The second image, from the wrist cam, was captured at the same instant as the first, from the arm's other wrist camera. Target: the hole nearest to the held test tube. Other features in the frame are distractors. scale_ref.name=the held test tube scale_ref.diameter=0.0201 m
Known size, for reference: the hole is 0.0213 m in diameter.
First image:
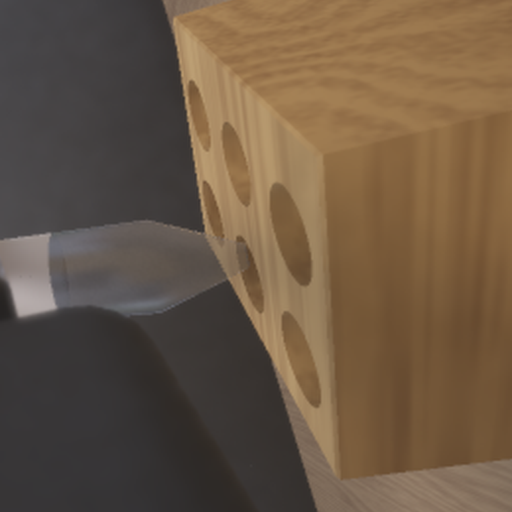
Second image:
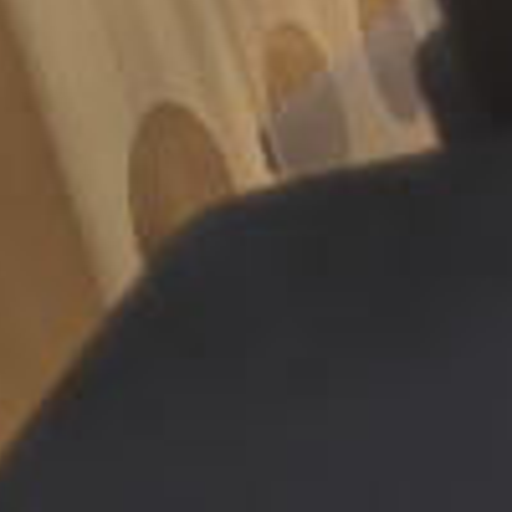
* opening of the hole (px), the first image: [289, 234]
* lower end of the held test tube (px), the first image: [246, 255]
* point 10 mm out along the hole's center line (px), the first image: [236, 245]
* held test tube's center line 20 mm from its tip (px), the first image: [145, 267]
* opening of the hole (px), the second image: [191, 220]
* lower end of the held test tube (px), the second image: [268, 151]
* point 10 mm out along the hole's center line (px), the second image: [300, 187]
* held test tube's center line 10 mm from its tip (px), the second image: [380, 114]
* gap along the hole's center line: 8.0 mm
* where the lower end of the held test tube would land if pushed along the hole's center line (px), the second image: [182, 178]
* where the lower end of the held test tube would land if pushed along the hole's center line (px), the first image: [289, 246]
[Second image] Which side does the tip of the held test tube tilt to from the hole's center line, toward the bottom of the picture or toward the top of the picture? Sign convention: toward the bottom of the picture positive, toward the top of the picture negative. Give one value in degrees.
2
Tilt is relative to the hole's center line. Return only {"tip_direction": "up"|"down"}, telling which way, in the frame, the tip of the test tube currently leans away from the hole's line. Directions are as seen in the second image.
{"tip_direction": "down"}
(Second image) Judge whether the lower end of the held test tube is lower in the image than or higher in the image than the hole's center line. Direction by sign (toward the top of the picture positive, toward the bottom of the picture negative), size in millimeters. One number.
3.7
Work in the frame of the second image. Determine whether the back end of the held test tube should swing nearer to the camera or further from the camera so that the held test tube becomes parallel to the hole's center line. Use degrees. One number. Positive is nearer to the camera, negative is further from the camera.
10
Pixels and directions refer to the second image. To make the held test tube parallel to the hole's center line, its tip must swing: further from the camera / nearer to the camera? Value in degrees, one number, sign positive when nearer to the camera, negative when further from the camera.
-10
